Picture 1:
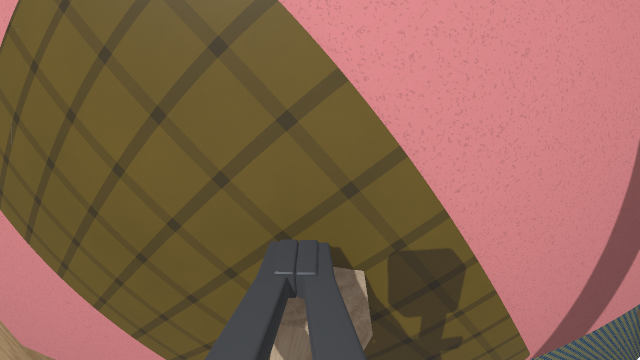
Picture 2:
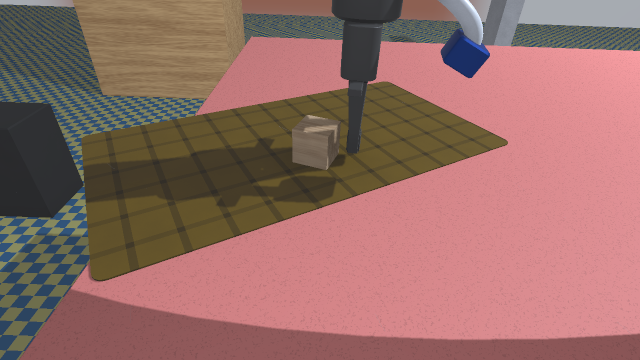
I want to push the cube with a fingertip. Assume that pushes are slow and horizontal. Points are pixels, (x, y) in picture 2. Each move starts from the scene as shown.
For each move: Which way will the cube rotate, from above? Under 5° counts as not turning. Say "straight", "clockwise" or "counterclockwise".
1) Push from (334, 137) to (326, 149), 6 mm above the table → clockwise
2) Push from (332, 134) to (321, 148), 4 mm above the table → straight
